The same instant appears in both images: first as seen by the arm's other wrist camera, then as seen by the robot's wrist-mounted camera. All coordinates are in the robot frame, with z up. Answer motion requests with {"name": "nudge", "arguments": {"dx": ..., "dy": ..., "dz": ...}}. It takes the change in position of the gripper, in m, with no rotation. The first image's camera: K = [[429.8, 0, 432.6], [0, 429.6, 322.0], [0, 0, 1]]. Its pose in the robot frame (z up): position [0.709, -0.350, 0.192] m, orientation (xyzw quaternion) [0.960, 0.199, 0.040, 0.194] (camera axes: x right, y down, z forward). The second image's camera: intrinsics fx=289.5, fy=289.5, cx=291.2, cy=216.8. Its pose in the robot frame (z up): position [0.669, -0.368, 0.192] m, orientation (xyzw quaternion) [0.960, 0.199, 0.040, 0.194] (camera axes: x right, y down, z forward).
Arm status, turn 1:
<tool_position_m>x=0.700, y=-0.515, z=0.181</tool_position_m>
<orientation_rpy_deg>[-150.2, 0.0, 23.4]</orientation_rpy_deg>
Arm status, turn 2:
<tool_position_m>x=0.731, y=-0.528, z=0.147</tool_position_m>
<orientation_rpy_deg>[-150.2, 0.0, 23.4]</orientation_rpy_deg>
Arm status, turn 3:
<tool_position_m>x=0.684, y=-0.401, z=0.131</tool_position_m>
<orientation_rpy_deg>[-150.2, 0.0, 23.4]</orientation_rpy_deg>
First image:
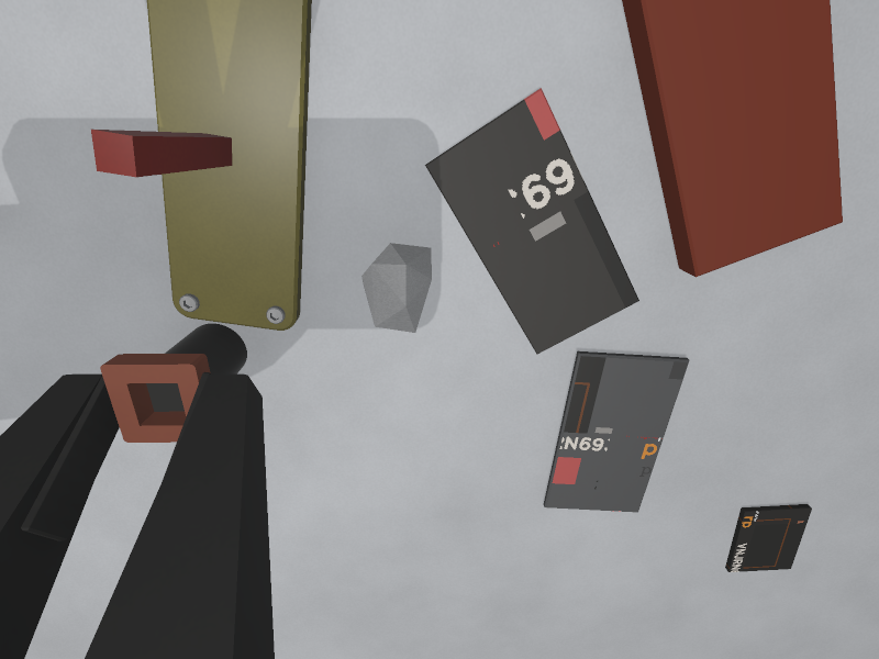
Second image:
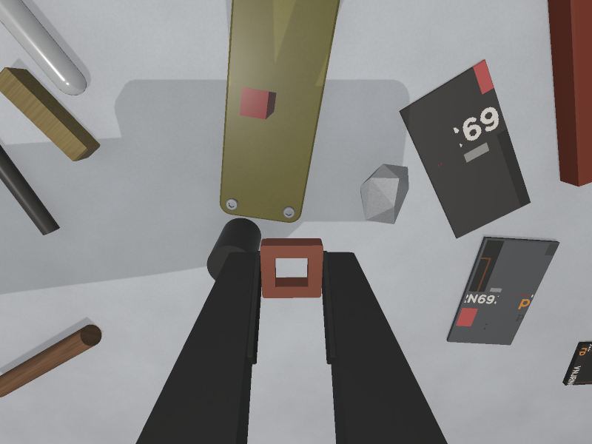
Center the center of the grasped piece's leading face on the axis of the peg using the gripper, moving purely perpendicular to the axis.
{"name": "nudge", "arguments": {"dx": -0.023, "dy": 0.030, "dz": 0.000}}
